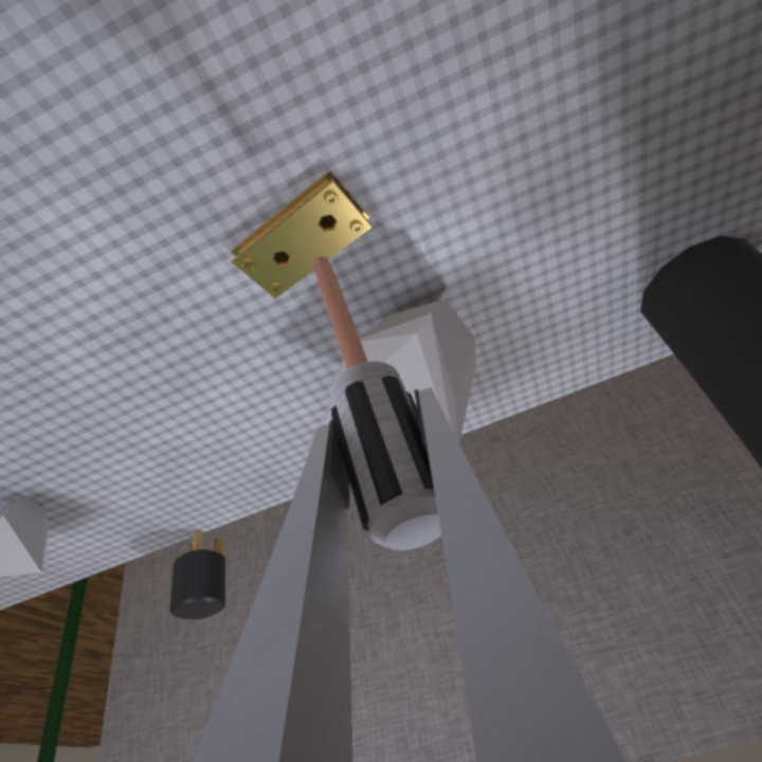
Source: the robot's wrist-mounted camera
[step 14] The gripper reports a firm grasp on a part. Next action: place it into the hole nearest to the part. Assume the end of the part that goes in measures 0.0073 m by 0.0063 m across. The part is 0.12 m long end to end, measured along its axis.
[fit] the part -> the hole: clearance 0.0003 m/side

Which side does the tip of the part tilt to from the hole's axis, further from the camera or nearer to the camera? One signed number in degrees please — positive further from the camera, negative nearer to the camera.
1
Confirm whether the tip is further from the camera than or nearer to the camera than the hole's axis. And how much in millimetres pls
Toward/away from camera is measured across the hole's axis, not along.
6.7 mm nearer
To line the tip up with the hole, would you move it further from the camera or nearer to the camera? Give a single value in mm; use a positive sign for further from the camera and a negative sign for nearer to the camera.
6.7
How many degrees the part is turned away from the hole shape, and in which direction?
14° clockwise
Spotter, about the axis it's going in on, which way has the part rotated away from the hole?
Clockwise
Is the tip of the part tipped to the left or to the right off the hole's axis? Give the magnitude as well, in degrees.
5° left
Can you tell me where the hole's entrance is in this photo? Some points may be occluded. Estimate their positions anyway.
(327, 223)
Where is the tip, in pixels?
(321, 263)
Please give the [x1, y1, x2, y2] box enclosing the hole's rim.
[319, 215, 336, 230]
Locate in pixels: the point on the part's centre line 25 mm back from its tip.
(334, 300)
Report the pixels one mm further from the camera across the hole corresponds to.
2.0
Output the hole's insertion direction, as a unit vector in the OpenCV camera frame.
[-0.19, -0.73, 0.65]
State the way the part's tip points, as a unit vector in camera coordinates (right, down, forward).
[-0.27, -0.70, 0.66]
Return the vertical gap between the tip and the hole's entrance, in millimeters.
38.6
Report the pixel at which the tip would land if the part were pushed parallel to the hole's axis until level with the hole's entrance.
(311, 212)
